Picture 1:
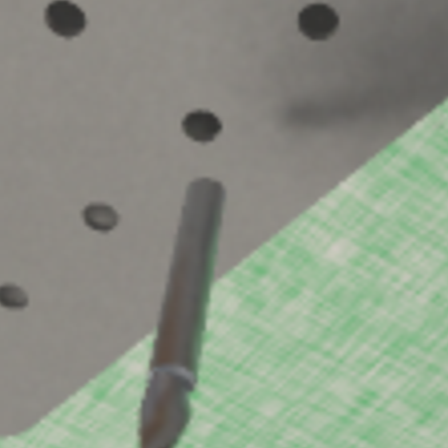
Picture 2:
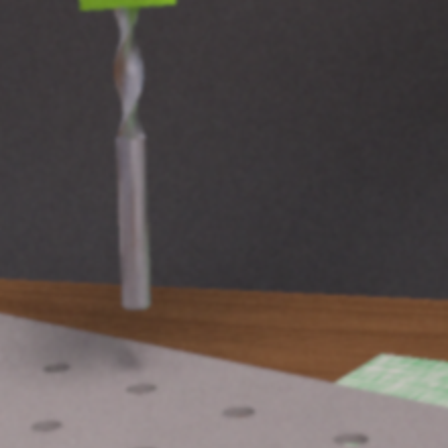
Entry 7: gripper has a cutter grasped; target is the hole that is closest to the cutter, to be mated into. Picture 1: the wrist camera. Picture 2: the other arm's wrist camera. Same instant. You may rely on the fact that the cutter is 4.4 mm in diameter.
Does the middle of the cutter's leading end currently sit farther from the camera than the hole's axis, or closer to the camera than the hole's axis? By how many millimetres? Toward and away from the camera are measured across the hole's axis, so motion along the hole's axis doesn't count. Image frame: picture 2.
farther, 2 mm

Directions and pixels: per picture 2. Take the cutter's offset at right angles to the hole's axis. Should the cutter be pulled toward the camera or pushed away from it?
pulled

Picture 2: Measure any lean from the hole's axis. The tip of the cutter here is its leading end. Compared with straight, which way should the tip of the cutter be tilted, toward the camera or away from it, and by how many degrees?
Away from the camera, 2°

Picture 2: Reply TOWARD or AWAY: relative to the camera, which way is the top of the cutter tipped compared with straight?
AWAY

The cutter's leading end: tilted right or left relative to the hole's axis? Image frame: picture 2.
left

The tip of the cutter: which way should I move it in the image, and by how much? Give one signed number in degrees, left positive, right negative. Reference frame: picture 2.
-2°

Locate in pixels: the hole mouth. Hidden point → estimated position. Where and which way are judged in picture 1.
(201, 126)

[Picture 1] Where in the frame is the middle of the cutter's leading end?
(206, 191)

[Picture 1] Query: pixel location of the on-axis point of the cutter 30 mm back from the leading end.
(165, 414)

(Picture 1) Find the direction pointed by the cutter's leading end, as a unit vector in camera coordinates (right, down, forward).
[-0.01, -0.58, 0.82]

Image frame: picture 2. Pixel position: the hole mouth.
(141, 388)

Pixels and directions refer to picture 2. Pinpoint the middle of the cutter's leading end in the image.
(136, 307)

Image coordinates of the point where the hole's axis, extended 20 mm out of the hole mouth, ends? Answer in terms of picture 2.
(132, 267)

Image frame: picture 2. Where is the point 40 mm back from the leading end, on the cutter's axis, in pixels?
(127, 45)

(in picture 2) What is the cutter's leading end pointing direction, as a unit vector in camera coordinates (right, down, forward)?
[0.07, 0.93, 0.35]

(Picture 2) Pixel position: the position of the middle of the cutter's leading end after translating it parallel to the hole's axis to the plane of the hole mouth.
(142, 383)

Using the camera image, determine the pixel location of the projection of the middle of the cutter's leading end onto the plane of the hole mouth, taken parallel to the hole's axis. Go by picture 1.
(221, 127)
